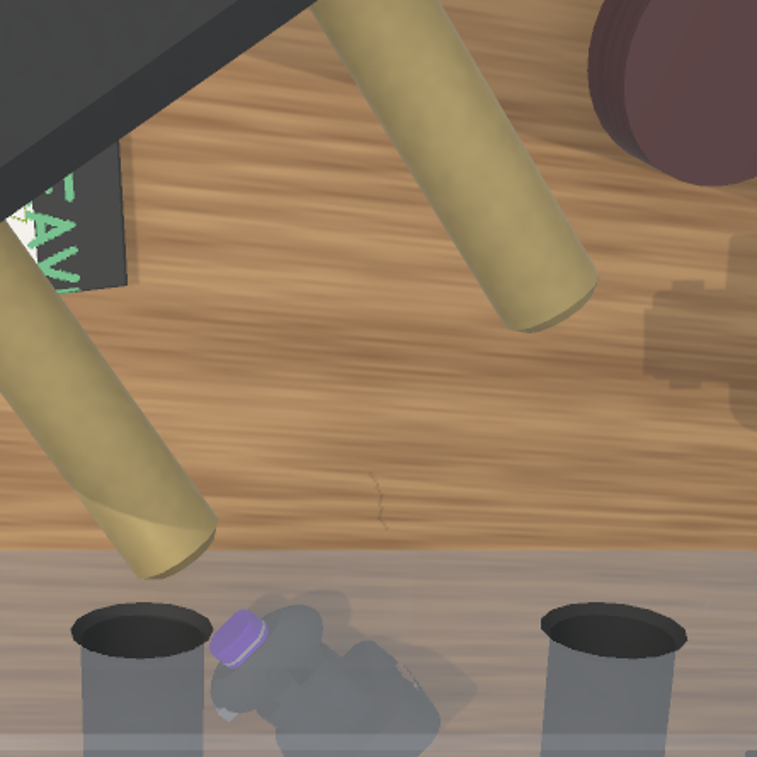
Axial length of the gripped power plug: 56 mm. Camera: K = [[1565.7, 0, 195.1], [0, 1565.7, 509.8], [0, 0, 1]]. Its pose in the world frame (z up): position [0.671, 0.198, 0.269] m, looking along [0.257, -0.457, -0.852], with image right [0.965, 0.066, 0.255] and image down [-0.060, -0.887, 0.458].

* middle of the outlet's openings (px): (377, 629)
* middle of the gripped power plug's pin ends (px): (366, 434)
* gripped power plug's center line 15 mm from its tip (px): (169, 136)
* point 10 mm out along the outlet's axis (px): (387, 388)
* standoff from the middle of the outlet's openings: 6.4 mm
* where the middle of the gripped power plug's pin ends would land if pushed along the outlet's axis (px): (361, 573)
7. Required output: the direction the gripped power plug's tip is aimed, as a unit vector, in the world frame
[0.57, -0.79, 0.25]
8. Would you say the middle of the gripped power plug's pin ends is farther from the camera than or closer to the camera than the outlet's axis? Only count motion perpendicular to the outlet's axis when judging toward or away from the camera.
farther
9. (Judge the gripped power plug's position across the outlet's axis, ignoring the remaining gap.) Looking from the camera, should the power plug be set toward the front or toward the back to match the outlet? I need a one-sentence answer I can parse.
It should be set toward the front.
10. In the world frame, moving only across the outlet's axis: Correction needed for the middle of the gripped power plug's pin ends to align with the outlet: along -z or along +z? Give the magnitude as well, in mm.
5.9 mm +z
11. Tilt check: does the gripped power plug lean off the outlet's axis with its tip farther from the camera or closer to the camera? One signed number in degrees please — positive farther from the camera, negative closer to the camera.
6
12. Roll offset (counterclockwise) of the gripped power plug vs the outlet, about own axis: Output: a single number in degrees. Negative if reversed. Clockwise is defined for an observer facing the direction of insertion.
4
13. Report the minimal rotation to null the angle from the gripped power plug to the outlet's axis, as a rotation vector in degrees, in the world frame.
[8, -5, -33]
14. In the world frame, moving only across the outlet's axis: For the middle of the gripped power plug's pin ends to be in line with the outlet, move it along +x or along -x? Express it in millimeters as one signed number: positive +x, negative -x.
-1.6
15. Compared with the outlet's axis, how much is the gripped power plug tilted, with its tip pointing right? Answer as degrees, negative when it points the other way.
33
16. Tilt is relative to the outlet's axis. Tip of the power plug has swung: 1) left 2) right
2
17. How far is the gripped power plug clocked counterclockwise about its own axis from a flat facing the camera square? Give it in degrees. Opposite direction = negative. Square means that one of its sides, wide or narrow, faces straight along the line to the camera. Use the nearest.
-1
